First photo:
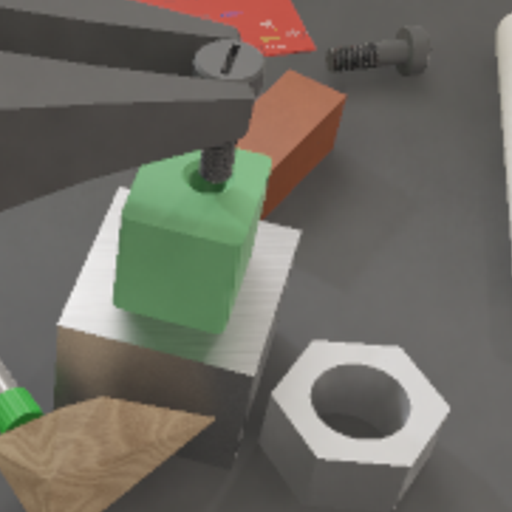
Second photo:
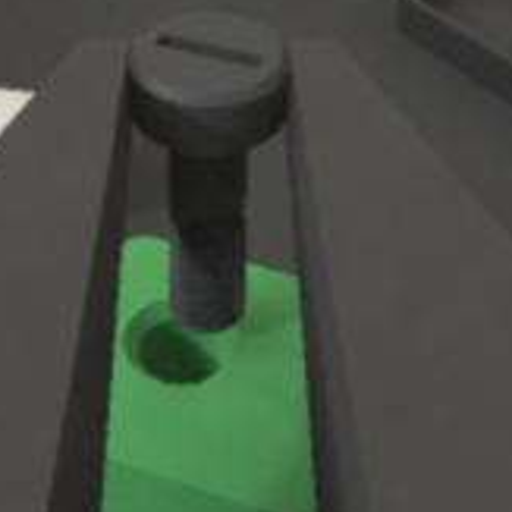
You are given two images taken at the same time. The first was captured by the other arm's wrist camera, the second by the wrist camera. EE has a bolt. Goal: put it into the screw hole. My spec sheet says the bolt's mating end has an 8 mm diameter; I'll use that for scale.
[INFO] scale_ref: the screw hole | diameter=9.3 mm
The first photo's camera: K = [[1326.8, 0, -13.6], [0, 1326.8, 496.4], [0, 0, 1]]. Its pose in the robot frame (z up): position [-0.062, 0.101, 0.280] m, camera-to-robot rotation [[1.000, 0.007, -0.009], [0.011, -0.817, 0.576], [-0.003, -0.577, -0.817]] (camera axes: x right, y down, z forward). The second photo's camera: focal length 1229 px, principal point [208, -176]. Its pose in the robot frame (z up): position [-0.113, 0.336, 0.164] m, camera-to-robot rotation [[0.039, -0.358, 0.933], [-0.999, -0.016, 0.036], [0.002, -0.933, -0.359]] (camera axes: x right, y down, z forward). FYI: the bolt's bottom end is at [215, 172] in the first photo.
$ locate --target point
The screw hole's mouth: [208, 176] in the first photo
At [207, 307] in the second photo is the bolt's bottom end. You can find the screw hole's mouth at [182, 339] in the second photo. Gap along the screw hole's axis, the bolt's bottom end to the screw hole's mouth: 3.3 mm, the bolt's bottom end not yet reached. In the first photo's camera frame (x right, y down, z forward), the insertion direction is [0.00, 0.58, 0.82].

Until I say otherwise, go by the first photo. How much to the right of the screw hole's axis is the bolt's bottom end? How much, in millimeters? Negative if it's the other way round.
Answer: 1.5
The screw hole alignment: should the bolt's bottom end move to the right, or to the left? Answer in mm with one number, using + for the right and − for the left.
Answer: -1.5
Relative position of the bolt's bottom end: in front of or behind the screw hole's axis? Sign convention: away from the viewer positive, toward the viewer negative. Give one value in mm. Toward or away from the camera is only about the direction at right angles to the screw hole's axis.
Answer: -2.3
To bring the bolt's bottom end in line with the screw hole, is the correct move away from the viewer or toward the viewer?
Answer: Away
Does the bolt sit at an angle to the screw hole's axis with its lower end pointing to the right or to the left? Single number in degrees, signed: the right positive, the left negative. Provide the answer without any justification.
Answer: 1.9
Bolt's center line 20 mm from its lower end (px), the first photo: [224, 102]
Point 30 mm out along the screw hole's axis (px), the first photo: [226, 68]
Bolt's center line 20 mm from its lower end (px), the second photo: [208, 148]
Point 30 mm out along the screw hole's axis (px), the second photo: [180, 89]
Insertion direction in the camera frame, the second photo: [0.00, 0.93, 0.36]
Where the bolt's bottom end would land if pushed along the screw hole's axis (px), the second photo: [207, 332]
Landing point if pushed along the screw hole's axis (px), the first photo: [213, 183]
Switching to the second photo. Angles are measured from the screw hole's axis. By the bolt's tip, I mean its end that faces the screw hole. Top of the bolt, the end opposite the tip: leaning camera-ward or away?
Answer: Camera-ward
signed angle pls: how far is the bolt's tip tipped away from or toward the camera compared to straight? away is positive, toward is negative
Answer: +2.0°
